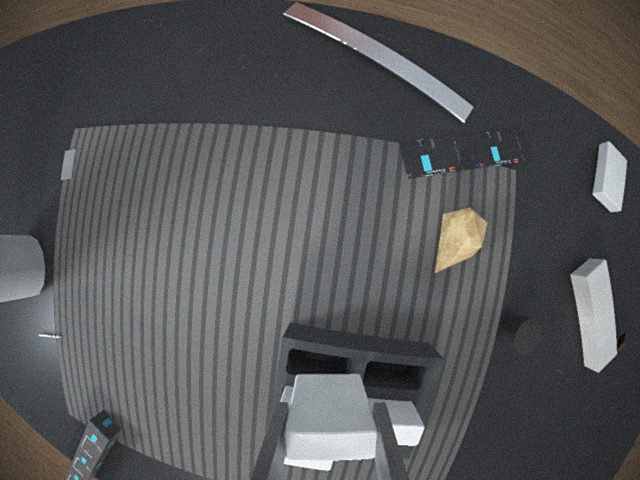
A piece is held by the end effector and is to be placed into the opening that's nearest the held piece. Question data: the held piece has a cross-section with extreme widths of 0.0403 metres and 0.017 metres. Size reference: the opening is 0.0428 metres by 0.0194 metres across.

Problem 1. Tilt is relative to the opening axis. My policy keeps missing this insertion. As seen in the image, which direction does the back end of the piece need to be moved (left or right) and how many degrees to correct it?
Left, 2 degrees
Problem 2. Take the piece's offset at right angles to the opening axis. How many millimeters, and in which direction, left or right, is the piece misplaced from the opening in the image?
7 mm, right
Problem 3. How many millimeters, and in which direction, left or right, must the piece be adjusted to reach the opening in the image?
7 mm, left
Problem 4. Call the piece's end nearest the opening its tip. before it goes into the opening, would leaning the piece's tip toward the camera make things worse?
no
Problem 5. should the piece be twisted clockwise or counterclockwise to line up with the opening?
clockwise
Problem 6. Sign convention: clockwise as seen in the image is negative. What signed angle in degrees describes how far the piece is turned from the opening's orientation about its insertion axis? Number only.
10
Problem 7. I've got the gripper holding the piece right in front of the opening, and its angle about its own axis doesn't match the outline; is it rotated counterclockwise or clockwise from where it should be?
It's rotated 10° counterclockwise from where it should be.
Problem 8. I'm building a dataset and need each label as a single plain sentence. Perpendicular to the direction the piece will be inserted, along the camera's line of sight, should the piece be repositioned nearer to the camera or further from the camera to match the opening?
It should be repositioned nearer to the camera.
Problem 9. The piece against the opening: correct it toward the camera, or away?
toward the camera
